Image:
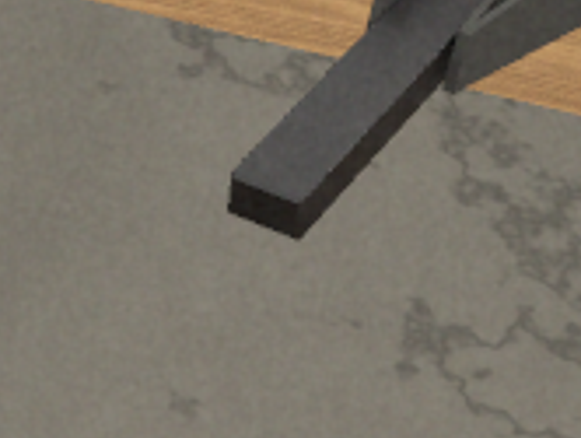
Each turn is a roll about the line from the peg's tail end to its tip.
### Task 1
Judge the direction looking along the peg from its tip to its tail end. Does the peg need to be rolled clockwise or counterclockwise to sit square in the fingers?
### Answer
Clockwise
